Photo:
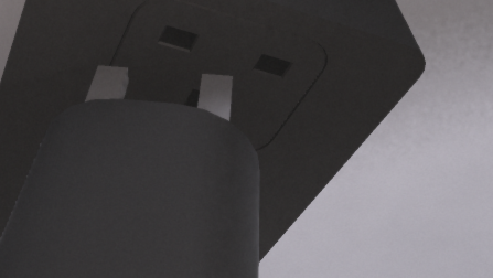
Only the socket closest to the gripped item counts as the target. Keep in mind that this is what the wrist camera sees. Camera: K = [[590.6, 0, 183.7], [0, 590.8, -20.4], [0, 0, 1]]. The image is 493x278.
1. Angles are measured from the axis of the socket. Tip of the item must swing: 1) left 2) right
1
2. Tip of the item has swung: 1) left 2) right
2
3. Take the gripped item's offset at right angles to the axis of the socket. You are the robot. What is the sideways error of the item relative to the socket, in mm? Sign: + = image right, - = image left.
-10 mm
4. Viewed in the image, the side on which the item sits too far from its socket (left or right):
Left
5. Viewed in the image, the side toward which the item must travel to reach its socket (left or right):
Right
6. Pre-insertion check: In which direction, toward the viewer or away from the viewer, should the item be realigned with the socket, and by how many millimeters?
Toward the viewer, 4 mm
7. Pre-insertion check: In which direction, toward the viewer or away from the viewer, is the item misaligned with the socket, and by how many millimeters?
Away from the viewer, 4 mm
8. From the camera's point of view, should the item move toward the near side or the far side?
Toward the near side.
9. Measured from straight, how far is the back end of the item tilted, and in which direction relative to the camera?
3.7°, toward the camera
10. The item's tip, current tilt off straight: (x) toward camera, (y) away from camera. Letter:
y
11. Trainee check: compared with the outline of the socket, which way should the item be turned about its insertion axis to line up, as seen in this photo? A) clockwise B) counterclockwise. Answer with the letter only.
A
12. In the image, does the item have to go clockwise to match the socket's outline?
Yes.
